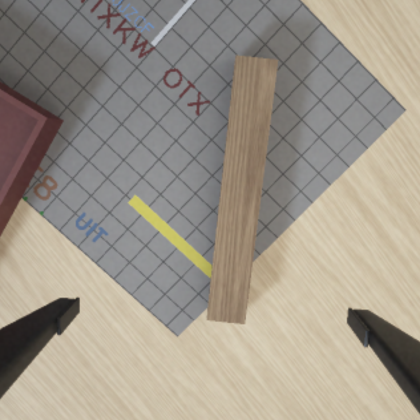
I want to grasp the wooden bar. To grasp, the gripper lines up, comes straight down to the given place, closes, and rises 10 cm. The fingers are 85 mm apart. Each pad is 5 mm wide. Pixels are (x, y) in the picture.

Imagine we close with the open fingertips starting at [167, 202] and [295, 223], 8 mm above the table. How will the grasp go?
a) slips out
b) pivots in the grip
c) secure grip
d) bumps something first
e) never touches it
c
